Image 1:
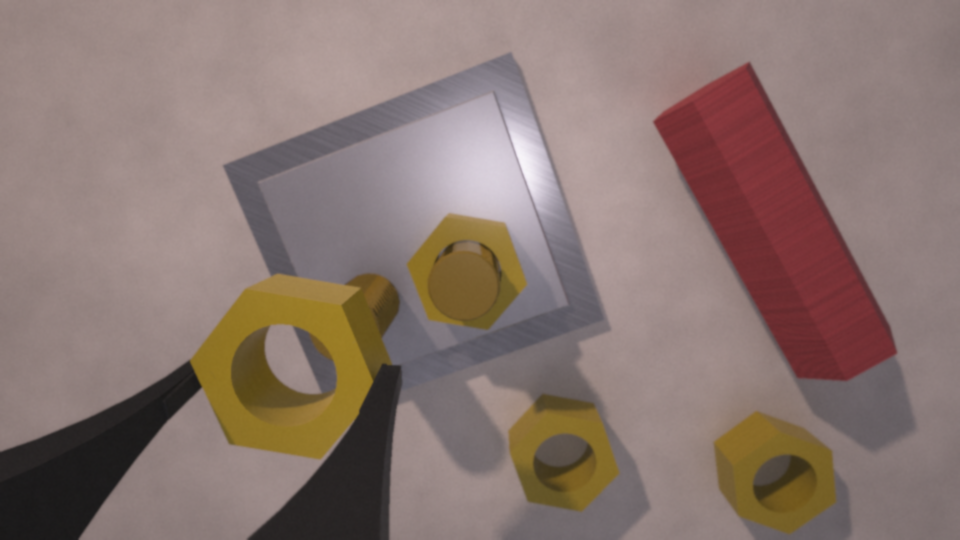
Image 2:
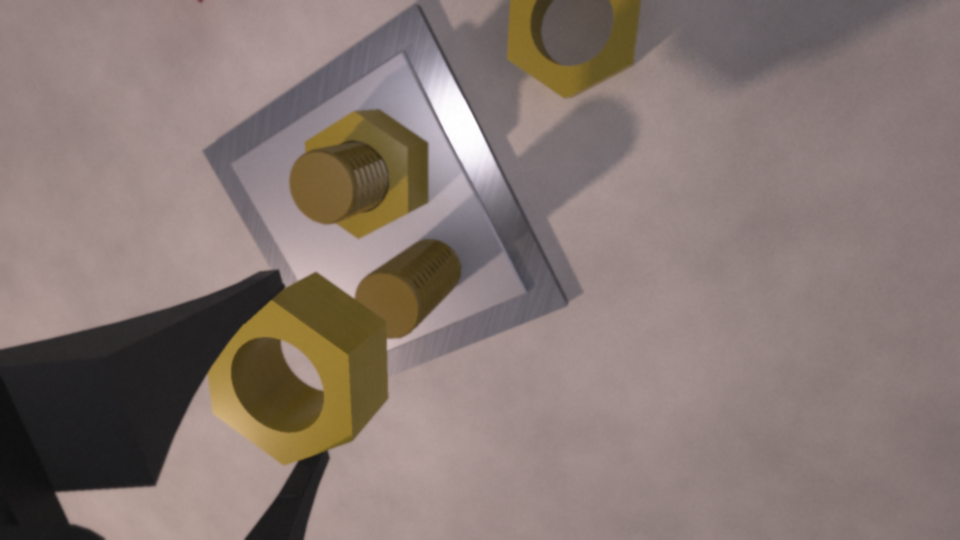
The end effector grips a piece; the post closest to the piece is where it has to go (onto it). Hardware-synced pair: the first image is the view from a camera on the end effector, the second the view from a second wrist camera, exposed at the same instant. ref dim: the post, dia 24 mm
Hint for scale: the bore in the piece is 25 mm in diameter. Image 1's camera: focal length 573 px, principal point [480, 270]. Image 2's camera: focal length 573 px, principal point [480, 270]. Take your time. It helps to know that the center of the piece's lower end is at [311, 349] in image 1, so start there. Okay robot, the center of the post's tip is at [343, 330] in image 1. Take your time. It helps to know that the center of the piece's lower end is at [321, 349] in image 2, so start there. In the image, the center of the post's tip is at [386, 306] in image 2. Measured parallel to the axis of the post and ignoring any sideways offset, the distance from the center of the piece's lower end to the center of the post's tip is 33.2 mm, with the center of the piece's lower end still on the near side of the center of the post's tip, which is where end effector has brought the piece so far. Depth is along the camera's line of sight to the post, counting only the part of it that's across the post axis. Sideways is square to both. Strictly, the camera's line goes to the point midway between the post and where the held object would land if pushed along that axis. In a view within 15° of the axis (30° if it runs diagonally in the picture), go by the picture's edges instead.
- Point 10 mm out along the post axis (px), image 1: [335, 339]
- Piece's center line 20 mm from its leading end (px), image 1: [284, 375]
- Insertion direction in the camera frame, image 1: [0.02, -0.16, 0.99]
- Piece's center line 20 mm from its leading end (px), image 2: [277, 385]
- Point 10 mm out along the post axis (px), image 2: [372, 317]
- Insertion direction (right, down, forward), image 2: [0.27, -0.29, 0.92]
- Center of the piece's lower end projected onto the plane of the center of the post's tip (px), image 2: [375, 306]
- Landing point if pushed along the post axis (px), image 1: [342, 319]
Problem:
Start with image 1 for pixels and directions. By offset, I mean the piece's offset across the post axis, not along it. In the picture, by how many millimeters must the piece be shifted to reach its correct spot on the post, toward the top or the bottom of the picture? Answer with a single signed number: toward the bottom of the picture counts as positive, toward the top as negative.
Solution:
+3.8 mm
